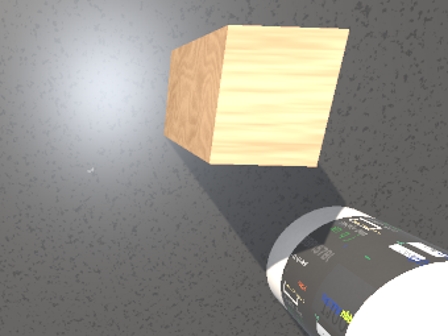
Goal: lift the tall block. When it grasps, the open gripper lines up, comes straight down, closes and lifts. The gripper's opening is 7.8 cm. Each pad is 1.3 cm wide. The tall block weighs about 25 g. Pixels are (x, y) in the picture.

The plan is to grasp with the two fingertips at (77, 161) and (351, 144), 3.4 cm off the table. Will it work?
Yes
